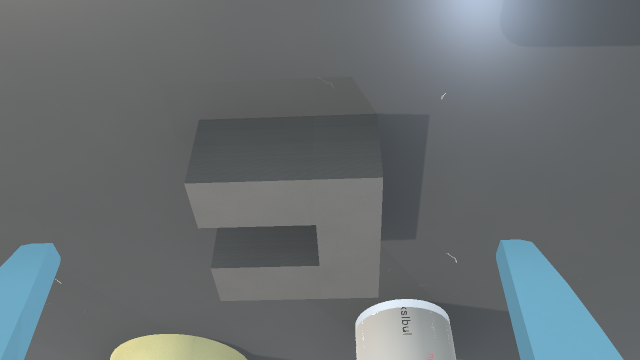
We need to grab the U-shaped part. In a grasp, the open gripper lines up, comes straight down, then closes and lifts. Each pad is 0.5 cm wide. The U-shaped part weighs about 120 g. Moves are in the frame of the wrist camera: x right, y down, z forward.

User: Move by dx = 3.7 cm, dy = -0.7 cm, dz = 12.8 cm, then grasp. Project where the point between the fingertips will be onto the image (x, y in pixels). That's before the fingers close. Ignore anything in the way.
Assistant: (391, 192)

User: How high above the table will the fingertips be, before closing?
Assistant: 1.3 cm

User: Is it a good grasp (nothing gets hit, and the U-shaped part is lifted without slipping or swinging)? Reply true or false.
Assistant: true
